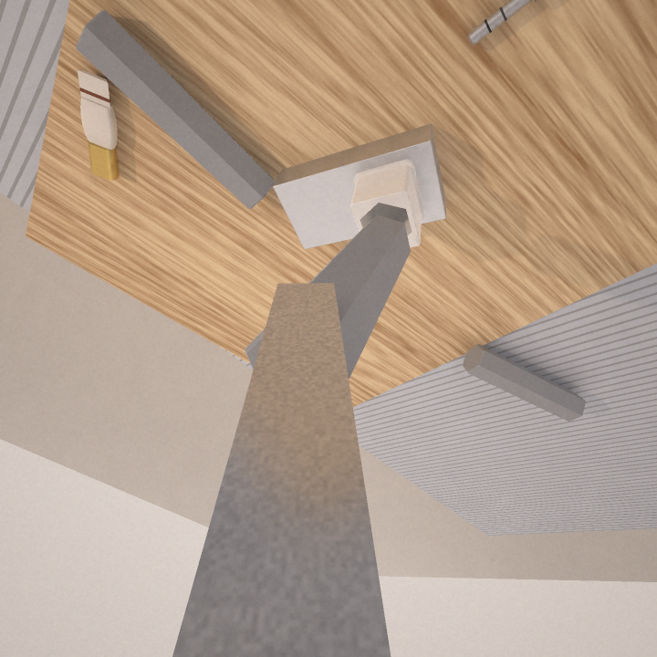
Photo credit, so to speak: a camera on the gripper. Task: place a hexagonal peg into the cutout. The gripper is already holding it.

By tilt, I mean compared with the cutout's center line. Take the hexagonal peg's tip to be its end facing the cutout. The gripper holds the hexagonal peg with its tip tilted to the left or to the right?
The tip is tilted to the right.
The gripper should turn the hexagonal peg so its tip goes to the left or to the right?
So the tip goes to the left.
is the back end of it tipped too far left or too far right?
left
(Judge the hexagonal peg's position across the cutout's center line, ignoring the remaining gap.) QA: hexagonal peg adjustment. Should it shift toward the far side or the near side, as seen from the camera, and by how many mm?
Far side, 6 mm
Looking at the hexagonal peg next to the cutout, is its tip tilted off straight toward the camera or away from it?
Its tip is tilted off away from the camera.
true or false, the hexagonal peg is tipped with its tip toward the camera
false
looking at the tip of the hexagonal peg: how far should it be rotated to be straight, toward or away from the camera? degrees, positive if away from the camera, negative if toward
-19°
